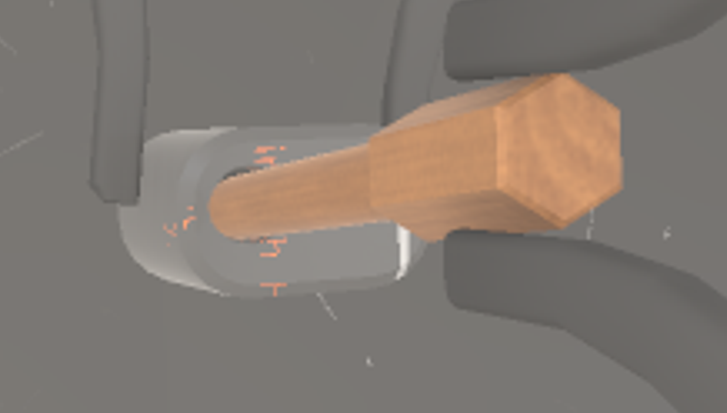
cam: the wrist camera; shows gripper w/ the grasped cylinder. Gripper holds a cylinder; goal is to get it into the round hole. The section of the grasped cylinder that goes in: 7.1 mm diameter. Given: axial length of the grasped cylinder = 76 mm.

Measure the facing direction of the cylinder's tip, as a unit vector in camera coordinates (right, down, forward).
[-0.42, 0.06, 0.91]
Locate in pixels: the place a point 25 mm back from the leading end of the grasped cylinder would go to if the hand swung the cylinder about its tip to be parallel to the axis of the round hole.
(317, 215)
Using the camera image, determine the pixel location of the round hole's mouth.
(249, 205)
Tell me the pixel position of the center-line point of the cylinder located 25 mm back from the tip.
(314, 193)
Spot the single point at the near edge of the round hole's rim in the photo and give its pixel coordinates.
(211, 201)
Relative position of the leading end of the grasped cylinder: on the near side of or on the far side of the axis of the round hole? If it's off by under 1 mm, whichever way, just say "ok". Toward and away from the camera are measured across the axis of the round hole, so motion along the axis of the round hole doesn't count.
near side
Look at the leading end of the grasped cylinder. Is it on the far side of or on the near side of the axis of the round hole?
near side
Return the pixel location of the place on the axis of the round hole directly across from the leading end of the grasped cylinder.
(262, 206)
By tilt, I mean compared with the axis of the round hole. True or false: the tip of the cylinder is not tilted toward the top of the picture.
True
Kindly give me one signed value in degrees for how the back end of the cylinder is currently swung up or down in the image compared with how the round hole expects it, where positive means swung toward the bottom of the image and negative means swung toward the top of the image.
-5°
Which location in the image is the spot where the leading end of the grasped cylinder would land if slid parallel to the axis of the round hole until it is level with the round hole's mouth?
(226, 206)
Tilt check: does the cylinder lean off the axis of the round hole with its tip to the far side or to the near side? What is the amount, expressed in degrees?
far side, 1°
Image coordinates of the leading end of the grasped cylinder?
(238, 207)
